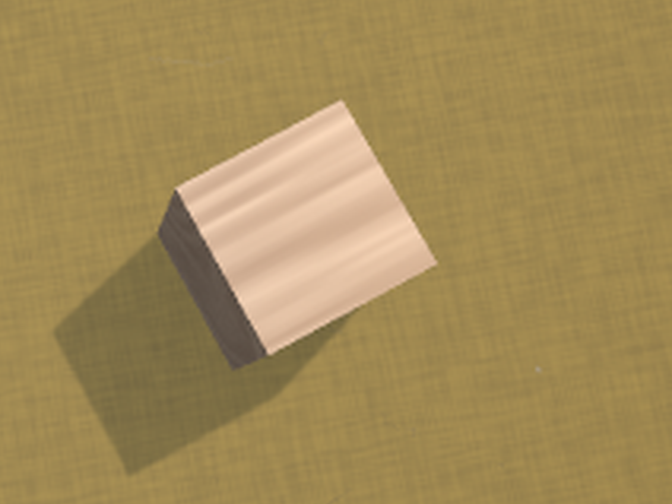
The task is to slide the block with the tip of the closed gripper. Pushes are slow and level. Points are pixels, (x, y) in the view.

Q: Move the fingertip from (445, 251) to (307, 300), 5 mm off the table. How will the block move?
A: It slides, and turns clockwise by about 35° (seen from above).
